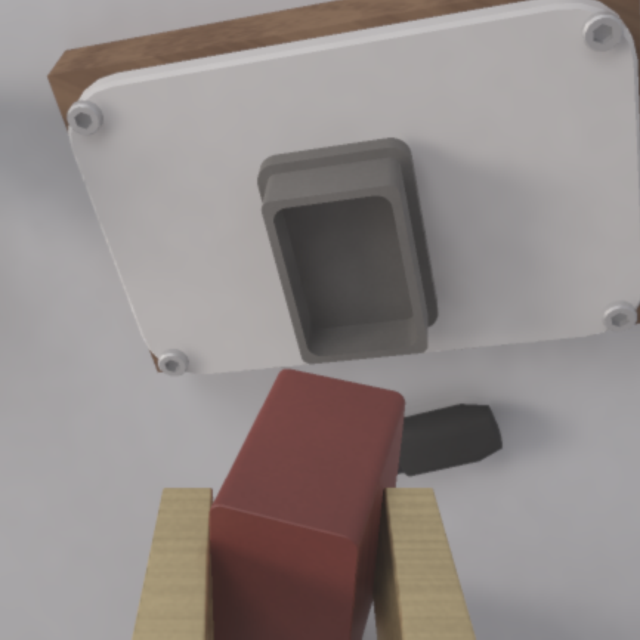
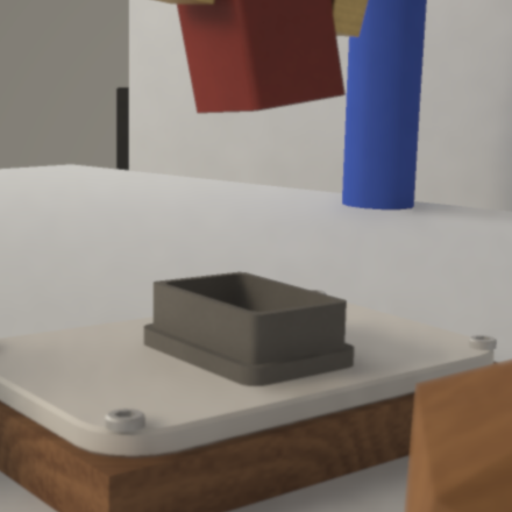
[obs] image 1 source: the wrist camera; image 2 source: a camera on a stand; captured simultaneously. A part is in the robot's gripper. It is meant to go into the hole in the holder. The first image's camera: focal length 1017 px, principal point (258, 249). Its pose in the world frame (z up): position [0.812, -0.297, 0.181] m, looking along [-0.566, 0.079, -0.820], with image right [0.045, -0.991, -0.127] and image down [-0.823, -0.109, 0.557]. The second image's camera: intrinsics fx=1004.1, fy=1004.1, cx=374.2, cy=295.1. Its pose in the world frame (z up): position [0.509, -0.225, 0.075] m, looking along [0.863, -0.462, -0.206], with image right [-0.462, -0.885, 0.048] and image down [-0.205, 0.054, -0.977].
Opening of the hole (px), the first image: (347, 280)
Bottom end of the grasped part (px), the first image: (335, 461)
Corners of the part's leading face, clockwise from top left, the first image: (278, 365), (406, 392), (388, 550), (273, 521)
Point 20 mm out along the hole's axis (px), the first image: (340, 351)
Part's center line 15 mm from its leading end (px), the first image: (309, 530)
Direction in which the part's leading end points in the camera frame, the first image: [0.31, -0.48, 0.82]
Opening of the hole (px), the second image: (248, 291)
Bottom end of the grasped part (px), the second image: (268, 104)
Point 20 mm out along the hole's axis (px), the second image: (250, 196)
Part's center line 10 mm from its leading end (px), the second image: (259, 53)
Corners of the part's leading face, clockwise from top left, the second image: (194, 113), (278, 99), (349, 94), (255, 111)
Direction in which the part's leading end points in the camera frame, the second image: [0.15, 0.96, 0.24]
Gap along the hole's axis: 38.8 mm
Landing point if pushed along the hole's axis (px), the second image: (263, 297)
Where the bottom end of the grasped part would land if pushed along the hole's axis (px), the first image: (349, 308)
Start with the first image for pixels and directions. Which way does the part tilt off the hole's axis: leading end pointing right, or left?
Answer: Right
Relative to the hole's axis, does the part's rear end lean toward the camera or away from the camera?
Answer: Toward
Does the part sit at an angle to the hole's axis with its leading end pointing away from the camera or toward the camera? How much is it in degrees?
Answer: Away, 3°
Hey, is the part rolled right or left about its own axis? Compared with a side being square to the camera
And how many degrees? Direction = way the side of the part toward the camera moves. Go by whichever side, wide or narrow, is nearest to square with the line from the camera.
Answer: Left, 12°
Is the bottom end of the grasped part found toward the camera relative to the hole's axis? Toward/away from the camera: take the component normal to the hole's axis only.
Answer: No
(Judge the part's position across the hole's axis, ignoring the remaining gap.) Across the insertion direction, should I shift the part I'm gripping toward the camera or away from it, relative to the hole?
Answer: I should shift it toward the camera.
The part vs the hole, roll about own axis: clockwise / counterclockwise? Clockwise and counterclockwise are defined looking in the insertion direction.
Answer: Clockwise
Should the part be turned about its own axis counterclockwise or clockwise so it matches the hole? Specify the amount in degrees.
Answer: Counterclockwise, 14°
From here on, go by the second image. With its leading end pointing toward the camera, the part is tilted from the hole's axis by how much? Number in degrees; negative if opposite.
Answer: -1
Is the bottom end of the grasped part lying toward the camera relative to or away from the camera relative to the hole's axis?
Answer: Toward
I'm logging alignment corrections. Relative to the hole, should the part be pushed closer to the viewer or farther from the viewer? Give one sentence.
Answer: It should be pushed farther from the viewer.
